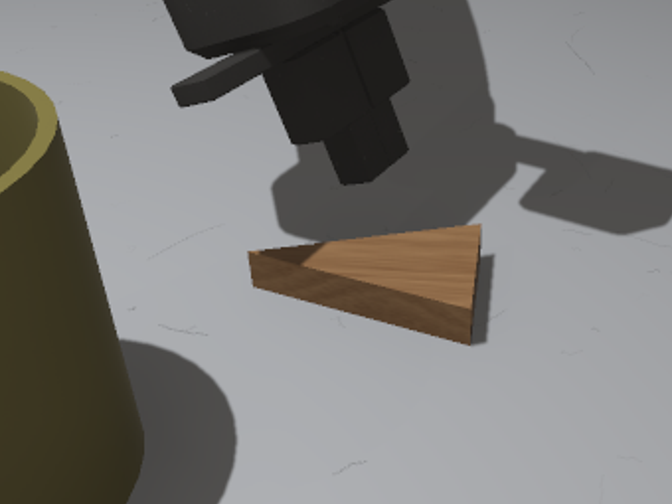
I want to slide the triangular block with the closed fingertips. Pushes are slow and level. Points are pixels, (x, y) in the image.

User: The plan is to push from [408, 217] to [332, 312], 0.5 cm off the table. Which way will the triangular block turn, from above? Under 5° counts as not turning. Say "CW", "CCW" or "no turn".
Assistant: CCW
